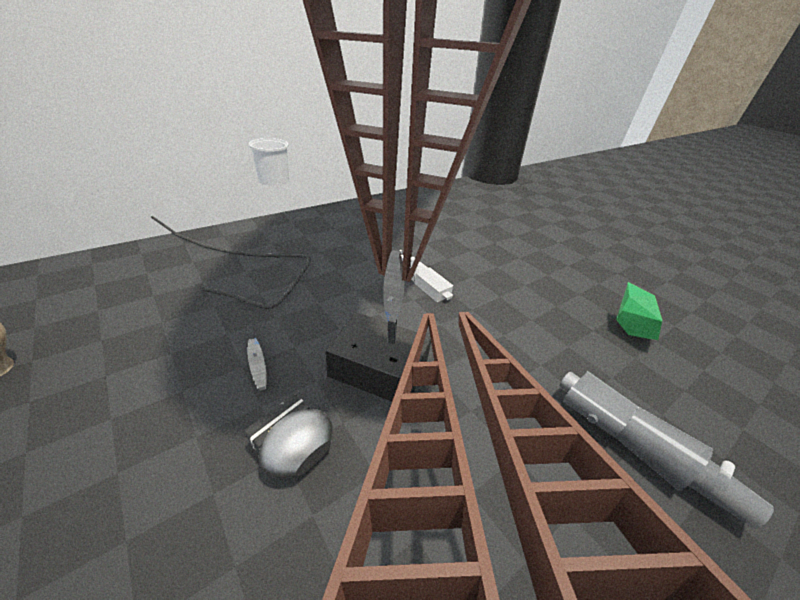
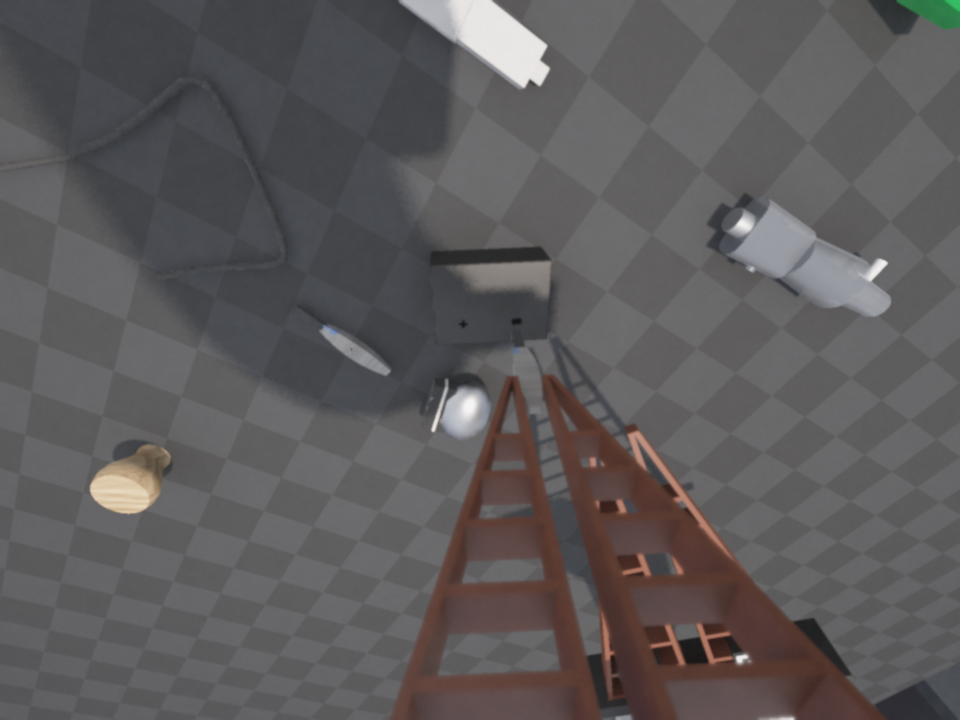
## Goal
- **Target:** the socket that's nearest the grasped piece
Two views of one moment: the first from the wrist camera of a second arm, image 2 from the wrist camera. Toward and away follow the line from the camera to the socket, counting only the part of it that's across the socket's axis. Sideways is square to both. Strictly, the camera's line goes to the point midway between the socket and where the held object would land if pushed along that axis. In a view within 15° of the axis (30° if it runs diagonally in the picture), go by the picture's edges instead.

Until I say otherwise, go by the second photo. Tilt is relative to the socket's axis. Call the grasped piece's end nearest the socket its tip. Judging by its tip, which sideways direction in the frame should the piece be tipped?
Left

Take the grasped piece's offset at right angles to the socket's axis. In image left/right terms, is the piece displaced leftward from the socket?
Yes

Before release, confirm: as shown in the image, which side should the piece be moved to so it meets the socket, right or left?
Right

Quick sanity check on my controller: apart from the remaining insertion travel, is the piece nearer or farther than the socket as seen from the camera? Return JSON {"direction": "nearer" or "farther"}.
{"direction": "nearer"}

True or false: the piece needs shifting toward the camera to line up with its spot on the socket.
False
